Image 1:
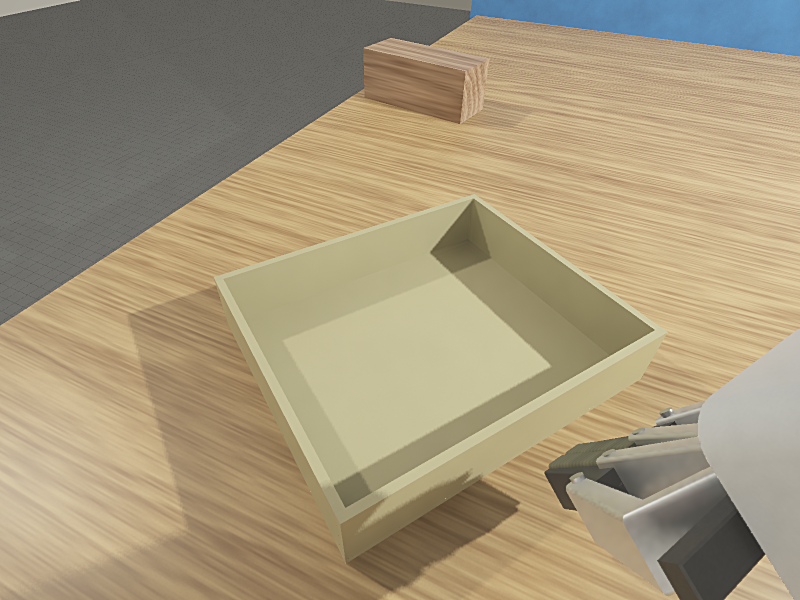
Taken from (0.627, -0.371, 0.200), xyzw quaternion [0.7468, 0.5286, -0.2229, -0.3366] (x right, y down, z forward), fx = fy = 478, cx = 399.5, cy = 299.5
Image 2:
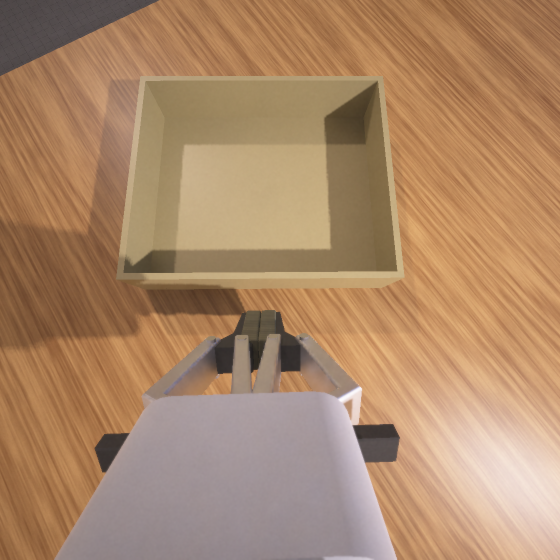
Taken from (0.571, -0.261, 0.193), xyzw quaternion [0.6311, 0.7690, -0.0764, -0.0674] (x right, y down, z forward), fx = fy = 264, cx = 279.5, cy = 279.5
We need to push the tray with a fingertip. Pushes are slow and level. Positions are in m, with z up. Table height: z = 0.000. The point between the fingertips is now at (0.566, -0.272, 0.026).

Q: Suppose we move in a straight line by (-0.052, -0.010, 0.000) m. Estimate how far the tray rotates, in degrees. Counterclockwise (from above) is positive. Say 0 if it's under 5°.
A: 0

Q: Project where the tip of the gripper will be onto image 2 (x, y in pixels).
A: (262, 242)

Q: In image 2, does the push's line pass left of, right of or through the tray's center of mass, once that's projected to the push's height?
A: Through it
